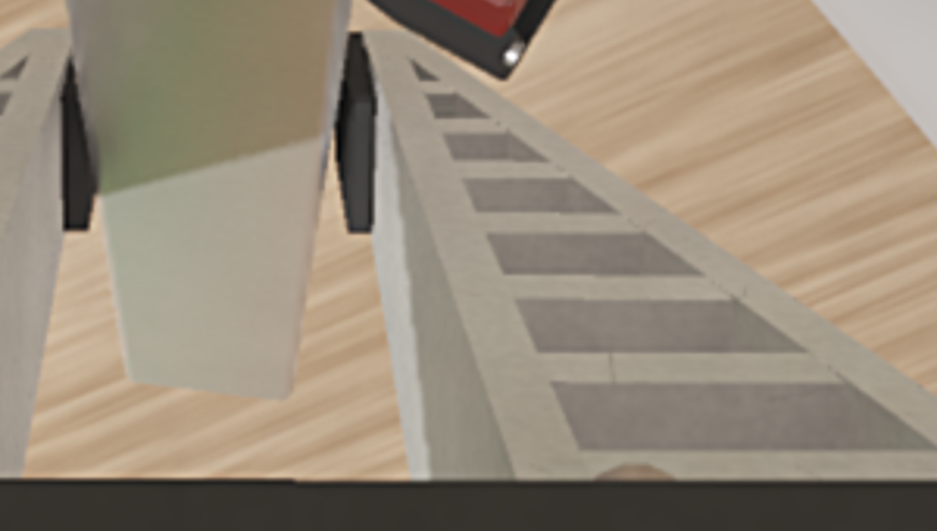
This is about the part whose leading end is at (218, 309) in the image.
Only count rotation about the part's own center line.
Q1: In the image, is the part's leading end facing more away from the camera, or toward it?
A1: away
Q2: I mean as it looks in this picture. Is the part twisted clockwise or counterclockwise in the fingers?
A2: clockwise
